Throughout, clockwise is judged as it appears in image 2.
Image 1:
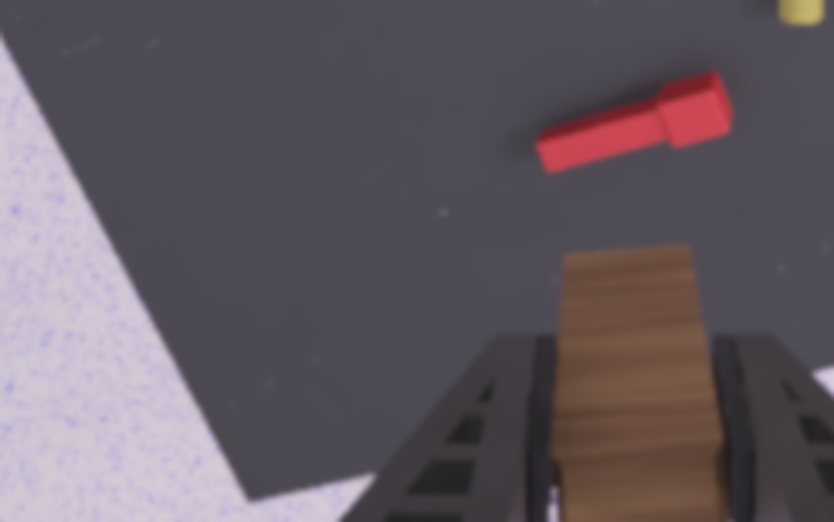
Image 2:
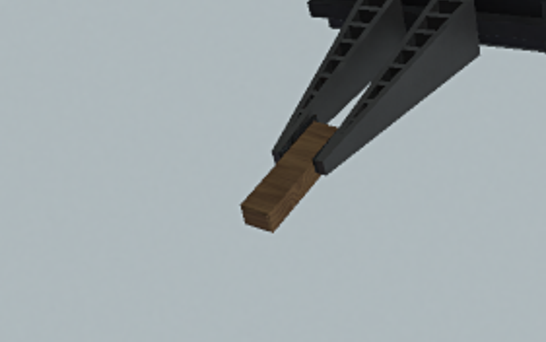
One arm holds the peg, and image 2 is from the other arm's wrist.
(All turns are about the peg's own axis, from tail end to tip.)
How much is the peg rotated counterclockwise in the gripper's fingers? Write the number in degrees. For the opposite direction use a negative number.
-4.7
